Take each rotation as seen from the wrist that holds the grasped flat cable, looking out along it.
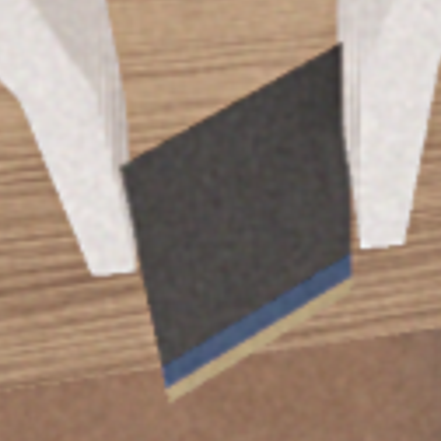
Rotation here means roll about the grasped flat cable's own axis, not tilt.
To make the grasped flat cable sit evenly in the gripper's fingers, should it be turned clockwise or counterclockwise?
clockwise
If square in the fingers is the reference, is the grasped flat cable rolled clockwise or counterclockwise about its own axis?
counterclockwise
